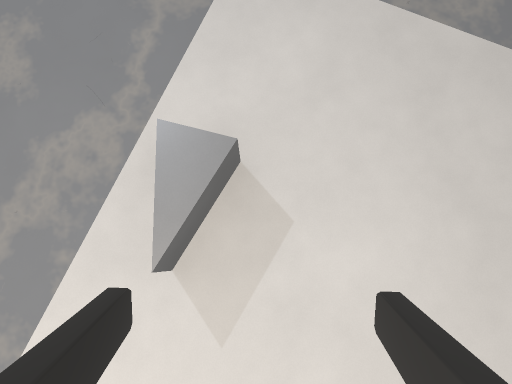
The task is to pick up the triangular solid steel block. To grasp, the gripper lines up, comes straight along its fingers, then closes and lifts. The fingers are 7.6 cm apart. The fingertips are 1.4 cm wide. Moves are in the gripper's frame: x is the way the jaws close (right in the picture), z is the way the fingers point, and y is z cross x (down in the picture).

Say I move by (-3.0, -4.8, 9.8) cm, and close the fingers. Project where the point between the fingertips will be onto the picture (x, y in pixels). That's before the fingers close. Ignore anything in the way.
(204, 147)

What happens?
It's held firmly, and lifts cleanly.

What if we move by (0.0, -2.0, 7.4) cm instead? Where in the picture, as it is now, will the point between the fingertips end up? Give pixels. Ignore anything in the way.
(255, 204)

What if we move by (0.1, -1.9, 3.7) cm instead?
(257, 222)

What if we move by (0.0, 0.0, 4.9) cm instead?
(254, 256)

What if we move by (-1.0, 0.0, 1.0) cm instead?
(224, 293)
